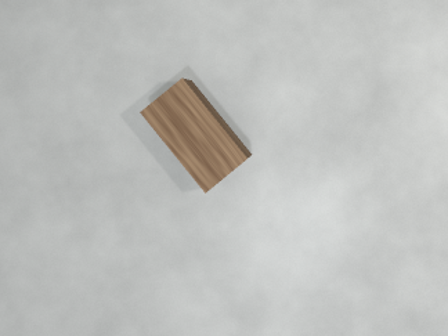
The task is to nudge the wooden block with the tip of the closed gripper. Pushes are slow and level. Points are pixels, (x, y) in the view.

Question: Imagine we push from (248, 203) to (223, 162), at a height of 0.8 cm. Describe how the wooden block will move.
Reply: It slides along with almost no turn.
